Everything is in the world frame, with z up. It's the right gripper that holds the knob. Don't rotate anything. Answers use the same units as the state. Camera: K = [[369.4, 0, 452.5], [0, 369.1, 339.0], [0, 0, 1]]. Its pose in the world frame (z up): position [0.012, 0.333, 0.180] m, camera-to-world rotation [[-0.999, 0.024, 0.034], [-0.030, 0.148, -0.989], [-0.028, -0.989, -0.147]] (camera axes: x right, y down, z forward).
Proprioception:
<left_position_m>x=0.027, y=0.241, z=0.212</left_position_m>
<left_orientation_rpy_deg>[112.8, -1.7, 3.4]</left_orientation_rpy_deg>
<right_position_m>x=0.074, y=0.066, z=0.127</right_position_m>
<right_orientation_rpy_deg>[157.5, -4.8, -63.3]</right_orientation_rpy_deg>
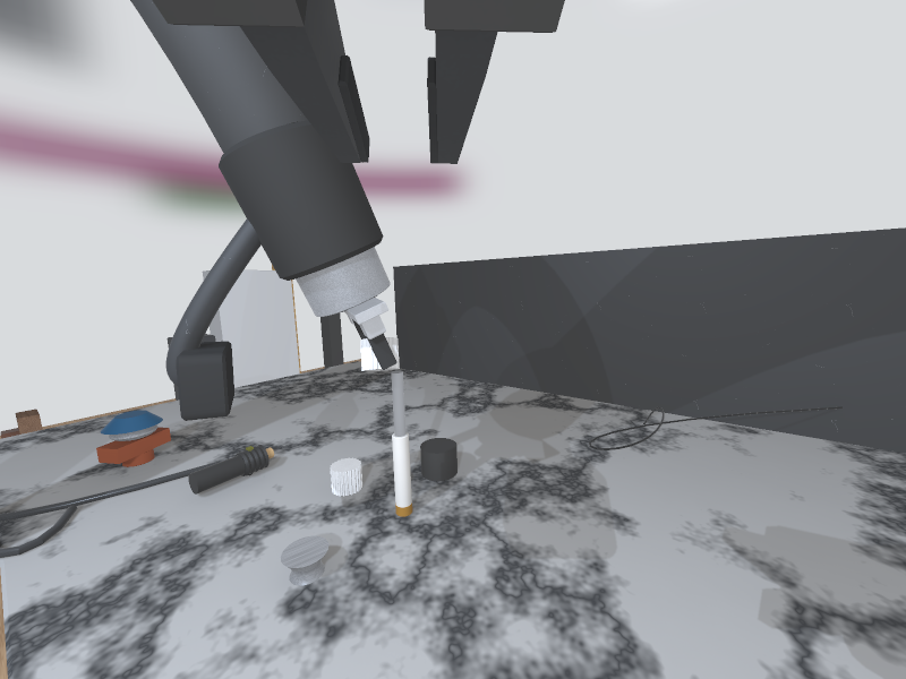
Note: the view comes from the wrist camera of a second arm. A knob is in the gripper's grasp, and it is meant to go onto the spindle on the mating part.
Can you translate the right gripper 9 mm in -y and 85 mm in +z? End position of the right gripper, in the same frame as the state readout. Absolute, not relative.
x=0.074, y=0.057, z=0.212
